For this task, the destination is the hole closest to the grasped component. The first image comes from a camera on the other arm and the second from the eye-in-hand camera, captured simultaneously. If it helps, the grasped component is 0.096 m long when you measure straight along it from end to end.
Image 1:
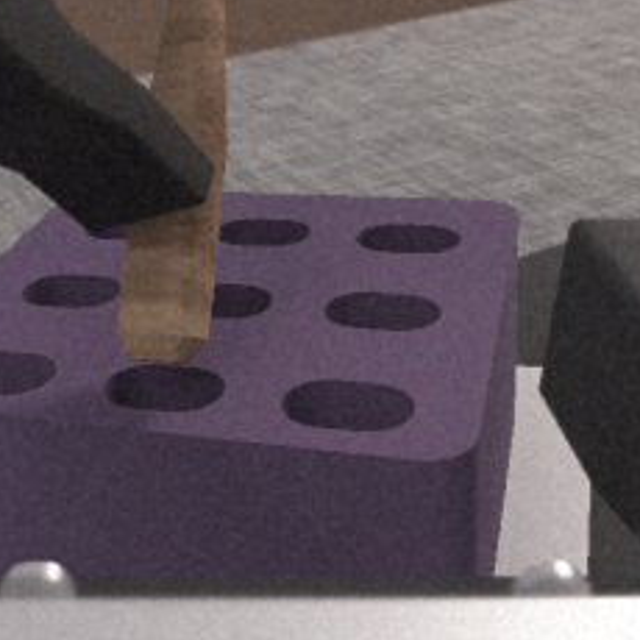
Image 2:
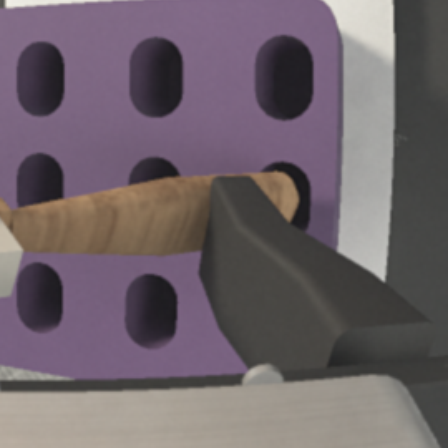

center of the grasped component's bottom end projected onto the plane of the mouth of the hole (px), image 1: [162, 392]
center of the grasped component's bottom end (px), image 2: [285, 205]
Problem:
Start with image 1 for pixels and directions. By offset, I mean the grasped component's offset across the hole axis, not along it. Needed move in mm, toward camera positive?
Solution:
-1 mm
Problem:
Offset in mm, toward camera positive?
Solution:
1 mm
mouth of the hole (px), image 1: [163, 387]
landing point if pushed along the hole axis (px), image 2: [287, 202]
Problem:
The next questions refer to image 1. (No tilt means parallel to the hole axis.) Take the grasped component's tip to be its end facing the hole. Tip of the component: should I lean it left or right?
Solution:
Right.
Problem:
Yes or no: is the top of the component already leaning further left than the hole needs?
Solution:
no
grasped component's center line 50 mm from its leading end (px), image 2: [104, 222]
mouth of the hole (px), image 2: [281, 204]
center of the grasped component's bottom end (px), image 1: [159, 361]
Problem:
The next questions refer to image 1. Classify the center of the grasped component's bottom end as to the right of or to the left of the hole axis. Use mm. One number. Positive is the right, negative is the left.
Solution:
0
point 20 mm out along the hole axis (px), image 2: [270, 215]
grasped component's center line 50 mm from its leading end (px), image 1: [191, 55]
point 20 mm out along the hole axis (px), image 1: [151, 273]
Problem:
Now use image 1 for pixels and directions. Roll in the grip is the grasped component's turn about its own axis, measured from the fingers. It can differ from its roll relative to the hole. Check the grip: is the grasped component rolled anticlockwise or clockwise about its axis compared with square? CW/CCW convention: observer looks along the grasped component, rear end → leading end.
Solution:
clockwise
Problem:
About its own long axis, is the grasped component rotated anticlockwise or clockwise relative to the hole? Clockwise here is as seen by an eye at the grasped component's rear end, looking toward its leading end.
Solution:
clockwise
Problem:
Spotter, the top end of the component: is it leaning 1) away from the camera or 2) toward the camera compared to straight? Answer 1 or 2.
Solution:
1
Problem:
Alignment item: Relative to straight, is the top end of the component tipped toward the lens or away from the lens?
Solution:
The top end is tipped 32° away from the lens.
